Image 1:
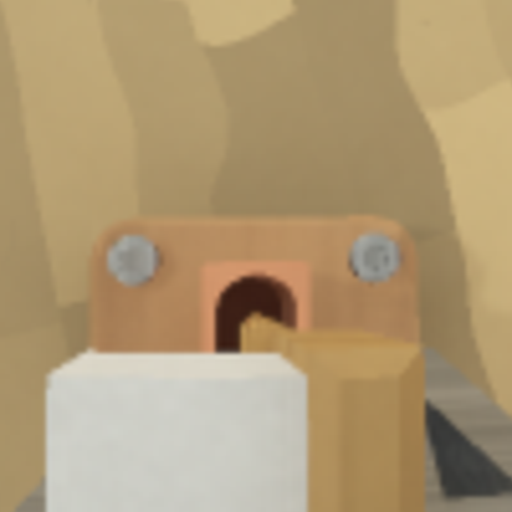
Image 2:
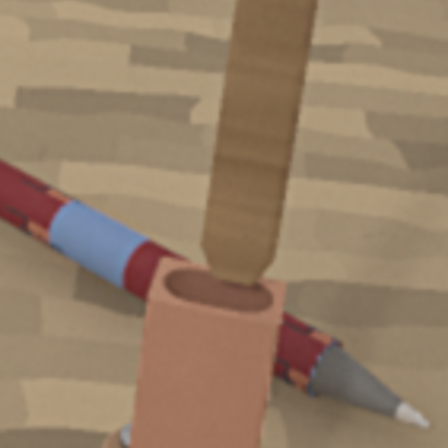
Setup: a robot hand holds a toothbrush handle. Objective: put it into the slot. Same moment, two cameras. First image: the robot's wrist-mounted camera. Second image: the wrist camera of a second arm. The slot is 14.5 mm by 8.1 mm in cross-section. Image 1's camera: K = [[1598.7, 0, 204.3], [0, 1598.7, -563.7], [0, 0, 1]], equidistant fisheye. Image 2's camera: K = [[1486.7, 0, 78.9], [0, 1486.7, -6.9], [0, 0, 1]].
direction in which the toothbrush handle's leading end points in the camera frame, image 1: [-0.01, 0.51, 0.86]
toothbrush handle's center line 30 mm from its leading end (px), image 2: (266, 67)
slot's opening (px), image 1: (256, 344)
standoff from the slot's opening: 2.4 mm
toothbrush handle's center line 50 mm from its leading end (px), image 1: (283, 396)
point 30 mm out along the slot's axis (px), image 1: (268, 356)

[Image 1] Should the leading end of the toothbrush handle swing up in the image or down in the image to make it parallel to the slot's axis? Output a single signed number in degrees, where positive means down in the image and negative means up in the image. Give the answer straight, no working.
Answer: 0

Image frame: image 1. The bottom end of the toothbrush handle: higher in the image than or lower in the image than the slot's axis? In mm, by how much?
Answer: lower, 1.7 mm

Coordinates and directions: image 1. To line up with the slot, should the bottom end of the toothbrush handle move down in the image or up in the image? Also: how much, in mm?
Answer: up, 1.7 mm
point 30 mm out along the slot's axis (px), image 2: (248, 82)

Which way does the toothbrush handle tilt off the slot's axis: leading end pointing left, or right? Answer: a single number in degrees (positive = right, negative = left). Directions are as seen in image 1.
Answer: 0
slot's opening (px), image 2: (218, 290)
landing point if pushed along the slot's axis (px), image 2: (231, 293)
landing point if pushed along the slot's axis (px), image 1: (255, 361)

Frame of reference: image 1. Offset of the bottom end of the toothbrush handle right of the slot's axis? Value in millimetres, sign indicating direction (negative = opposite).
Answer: -0.2
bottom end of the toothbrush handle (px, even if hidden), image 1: (256, 362)
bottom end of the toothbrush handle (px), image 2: (233, 277)

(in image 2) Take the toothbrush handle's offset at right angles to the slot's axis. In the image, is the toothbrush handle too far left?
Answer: No
